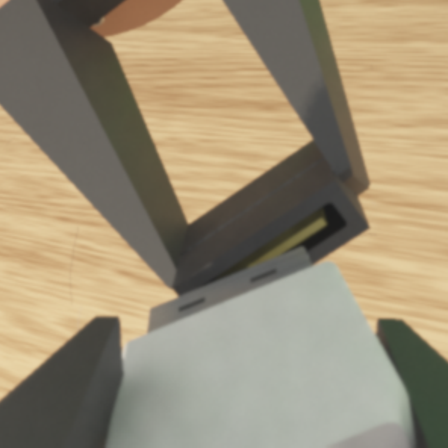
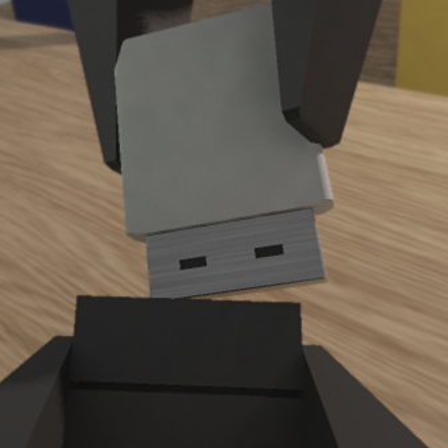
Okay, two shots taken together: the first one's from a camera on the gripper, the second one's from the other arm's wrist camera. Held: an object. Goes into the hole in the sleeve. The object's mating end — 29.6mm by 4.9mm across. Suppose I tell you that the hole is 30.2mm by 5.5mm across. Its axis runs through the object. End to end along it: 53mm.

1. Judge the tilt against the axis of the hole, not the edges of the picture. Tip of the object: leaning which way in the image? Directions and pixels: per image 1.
Left

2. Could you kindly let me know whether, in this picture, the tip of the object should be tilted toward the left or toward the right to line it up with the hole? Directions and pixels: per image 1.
The tip should be tilted toward the right.

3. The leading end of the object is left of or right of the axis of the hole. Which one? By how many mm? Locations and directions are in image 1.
left, 7 mm

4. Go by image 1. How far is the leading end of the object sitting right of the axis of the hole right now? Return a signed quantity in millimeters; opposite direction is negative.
-7

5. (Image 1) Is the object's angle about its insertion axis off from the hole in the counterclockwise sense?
No.

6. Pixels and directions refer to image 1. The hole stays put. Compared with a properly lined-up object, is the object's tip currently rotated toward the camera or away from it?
The tip is rotated 5° away from the camera.

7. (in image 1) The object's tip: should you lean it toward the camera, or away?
toward

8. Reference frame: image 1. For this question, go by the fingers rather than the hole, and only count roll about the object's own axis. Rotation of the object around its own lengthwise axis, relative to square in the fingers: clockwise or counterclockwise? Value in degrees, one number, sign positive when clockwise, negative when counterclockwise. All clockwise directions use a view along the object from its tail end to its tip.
-22

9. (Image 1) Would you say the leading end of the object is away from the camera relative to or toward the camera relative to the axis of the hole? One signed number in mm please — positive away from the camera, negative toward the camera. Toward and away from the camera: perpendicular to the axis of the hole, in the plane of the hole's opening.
5

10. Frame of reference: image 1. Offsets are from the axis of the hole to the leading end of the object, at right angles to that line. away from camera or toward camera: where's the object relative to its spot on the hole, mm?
away from camera, 5 mm
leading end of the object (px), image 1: [231, 288]
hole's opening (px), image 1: [269, 259]
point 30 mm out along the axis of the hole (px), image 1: [272, 358]
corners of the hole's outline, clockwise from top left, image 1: [192, 291], [330, 200], [348, 224], [210, 314]
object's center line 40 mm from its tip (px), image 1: [251, 428]
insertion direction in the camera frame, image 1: [0.05, -0.23, 0.97]
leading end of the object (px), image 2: [237, 293]
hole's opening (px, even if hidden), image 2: [187, 303]
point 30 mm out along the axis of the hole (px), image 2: [191, 140]
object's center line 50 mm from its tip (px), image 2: [203, 40]
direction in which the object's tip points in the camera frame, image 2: [0.09, 0.92, -0.38]
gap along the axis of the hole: 2 mm
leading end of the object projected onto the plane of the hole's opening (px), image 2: [237, 305]
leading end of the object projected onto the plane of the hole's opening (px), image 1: [231, 283]

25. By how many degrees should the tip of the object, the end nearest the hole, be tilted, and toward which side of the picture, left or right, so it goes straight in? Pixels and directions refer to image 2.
7° to the left

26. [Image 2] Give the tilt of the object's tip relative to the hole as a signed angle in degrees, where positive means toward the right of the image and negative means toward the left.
+7°
